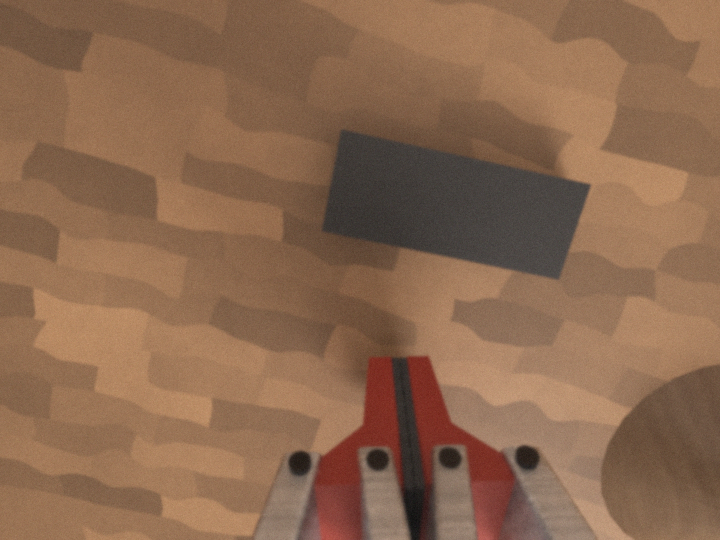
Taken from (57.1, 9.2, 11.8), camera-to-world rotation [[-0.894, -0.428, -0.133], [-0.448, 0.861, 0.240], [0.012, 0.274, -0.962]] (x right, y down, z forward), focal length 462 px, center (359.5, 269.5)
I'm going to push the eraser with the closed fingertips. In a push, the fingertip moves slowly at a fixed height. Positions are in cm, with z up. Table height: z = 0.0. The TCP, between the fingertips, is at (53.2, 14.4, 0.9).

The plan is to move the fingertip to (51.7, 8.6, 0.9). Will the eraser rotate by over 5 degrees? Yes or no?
Yes

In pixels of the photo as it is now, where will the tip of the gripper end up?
(564, 218)
